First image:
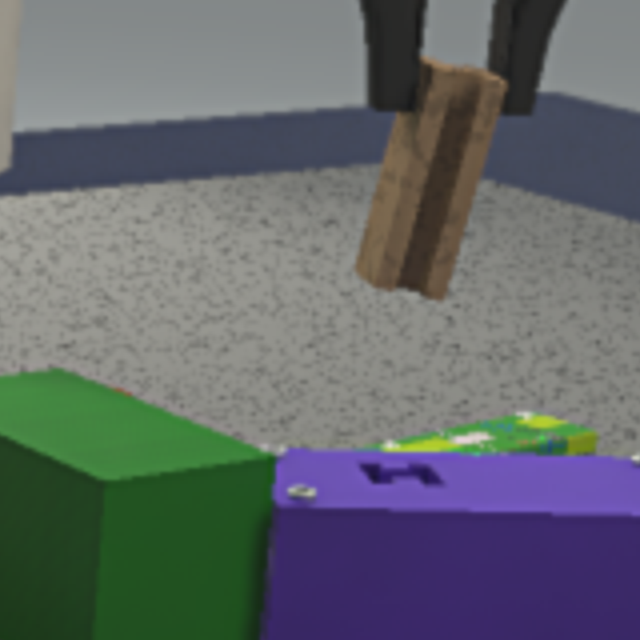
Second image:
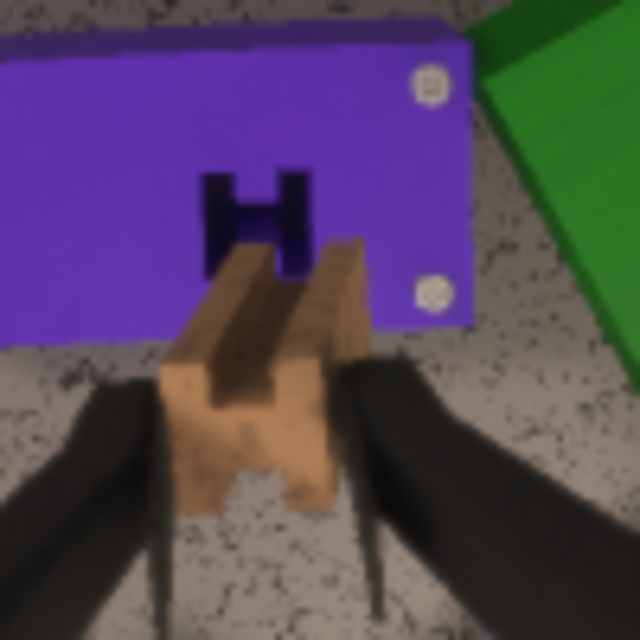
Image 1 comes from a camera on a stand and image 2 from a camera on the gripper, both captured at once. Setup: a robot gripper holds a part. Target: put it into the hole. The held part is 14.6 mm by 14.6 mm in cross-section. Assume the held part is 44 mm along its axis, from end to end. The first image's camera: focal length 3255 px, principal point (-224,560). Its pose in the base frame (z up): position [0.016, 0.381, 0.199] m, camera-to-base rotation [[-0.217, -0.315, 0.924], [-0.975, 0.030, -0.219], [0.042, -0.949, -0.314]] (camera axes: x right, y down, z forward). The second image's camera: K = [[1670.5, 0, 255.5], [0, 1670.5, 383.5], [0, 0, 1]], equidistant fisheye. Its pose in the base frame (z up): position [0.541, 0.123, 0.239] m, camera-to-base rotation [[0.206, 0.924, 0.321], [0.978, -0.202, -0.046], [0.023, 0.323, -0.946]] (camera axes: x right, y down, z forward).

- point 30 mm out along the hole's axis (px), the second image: (263,283)
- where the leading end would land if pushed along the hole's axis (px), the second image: (291,225)

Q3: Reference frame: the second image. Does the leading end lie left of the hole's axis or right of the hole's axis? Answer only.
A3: right
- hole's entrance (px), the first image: (402,473)
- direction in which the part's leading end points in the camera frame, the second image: [0.15, -0.33, 0.93]

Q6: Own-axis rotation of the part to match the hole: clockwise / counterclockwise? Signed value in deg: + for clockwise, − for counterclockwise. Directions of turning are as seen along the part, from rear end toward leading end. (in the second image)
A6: 3
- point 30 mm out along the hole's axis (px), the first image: (417,327)
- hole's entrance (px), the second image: (257,225)
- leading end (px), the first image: (398,286)
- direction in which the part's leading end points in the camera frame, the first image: [-0.21, 0.93, 0.30]
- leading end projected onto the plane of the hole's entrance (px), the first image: (378,472)
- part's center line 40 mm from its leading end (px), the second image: (252,424)

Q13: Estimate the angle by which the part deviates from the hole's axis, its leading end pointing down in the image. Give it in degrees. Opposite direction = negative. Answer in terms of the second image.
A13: 0

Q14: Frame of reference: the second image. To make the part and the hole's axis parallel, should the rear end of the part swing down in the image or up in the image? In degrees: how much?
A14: 0°
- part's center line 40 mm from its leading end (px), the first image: (454,87)

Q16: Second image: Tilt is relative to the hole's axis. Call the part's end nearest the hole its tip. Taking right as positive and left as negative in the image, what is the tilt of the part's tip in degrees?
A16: 10°

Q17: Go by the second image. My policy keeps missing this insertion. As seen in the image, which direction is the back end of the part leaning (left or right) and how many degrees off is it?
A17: Left, 10 degrees
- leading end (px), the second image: (305,302)

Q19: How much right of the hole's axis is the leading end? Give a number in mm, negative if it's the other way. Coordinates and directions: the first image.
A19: -4.5
